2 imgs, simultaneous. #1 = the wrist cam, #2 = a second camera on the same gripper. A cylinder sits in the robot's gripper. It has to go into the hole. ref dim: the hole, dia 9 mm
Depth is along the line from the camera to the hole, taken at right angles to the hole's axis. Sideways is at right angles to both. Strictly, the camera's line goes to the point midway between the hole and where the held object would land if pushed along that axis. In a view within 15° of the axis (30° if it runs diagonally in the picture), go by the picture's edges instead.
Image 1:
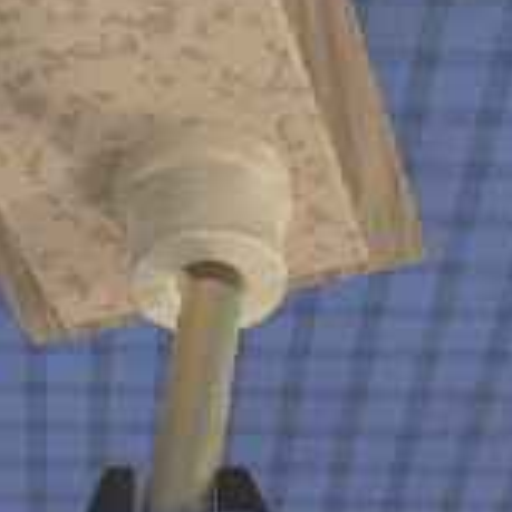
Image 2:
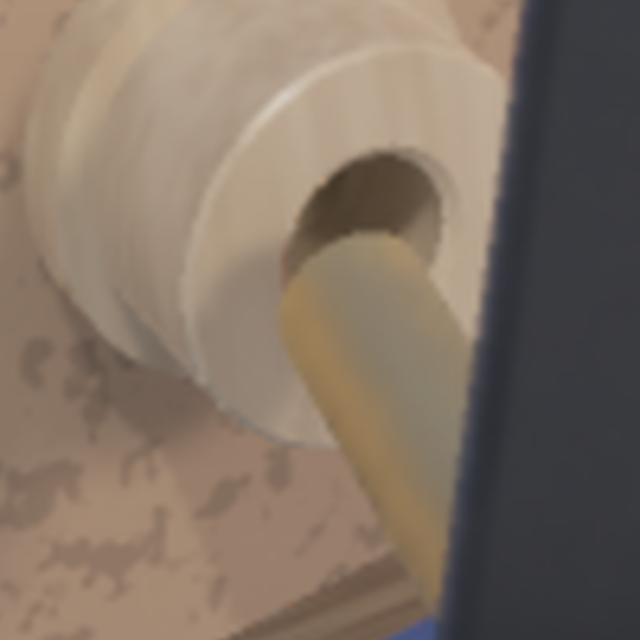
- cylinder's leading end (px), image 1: (211, 301)
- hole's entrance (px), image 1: (207, 286)
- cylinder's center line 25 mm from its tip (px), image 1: (181, 487)
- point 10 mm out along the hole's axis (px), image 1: (211, 354)
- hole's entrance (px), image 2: (373, 247)
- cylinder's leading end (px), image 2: (351, 302)
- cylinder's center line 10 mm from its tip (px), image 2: (431, 438)
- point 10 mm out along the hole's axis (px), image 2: (470, 336)
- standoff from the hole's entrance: 5.5 mm
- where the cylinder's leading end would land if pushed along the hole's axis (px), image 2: (301, 253)
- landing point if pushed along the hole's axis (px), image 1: (209, 265)
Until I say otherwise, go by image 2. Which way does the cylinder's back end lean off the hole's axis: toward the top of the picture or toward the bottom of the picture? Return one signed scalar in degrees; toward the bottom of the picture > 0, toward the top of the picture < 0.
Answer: 10
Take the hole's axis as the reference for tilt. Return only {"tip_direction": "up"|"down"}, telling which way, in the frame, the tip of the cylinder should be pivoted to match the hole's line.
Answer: {"tip_direction": "down"}
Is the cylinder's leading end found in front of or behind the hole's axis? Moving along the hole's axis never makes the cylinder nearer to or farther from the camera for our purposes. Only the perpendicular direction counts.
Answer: in front
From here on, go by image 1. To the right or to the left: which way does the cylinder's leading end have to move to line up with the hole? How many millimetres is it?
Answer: left, 0.4 mm
